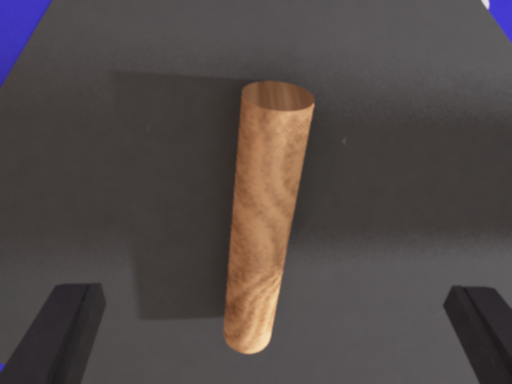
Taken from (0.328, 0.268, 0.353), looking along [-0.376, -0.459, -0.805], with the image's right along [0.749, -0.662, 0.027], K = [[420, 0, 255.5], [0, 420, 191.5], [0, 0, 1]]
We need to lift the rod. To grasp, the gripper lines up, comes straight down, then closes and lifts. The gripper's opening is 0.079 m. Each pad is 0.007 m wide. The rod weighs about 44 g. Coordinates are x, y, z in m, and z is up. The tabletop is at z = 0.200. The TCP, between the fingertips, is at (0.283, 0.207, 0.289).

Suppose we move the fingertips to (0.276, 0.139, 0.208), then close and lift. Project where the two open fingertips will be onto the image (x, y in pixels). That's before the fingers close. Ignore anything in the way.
(262, 232) and (429, 234)

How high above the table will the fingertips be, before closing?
0.008 m

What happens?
A finger hits the rod on the way in.

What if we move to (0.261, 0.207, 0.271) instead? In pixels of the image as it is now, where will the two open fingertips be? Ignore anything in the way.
(72, 278) and (350, 281)
